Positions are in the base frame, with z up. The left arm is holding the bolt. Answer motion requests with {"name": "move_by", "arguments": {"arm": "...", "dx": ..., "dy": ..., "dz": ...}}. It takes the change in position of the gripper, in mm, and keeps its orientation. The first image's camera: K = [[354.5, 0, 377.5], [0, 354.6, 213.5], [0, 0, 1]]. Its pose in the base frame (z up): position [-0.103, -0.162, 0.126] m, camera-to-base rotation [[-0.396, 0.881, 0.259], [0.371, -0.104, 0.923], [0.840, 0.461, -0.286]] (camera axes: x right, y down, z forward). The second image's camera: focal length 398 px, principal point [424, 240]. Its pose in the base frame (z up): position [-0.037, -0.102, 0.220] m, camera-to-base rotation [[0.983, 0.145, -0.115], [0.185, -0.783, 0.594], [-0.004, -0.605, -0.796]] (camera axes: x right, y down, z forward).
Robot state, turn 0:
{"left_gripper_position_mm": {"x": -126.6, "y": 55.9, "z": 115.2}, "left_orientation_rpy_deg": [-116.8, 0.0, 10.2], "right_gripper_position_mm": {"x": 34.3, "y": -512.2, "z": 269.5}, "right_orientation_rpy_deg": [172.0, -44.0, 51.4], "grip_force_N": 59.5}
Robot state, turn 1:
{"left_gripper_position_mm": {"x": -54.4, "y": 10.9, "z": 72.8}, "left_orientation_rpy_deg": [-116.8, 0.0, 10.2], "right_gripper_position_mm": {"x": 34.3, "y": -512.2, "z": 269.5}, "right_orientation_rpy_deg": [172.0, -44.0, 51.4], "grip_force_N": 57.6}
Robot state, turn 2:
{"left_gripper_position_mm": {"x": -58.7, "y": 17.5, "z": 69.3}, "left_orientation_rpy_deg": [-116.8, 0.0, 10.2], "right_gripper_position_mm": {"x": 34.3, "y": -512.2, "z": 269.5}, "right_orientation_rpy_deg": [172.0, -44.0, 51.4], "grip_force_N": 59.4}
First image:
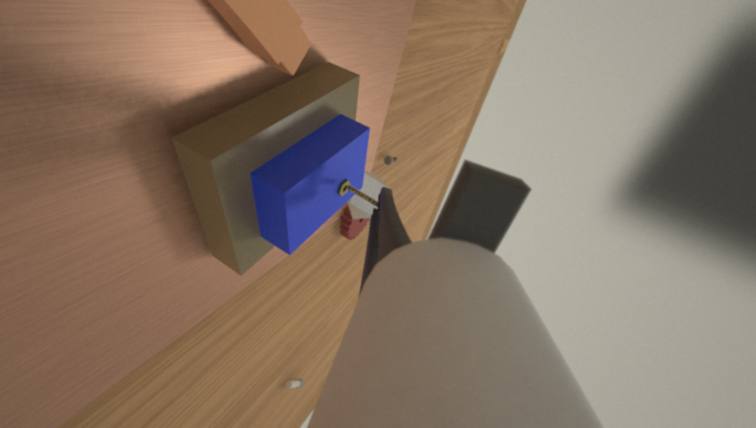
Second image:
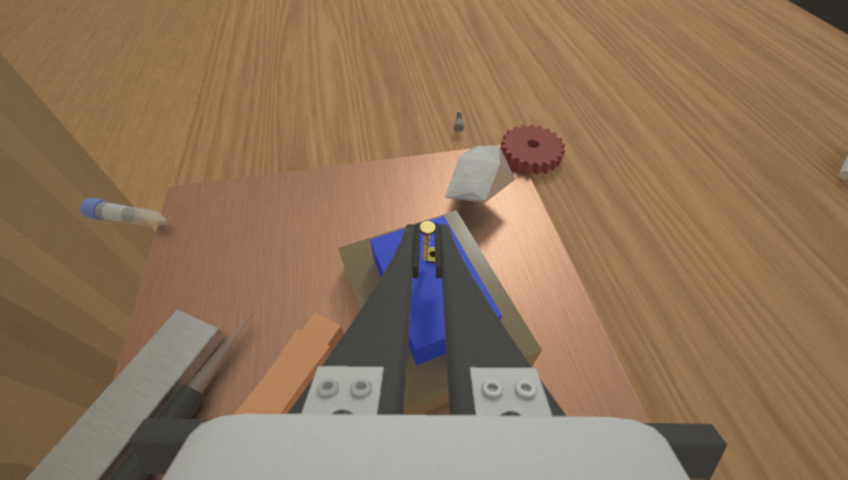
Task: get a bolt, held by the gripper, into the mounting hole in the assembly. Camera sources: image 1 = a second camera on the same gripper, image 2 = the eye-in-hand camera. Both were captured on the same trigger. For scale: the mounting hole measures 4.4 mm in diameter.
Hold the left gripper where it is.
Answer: {"name": "move_by", "arguments": {"arm": "left", "dx": 0.0, "dy": 0.0, "dz": 0.0}}
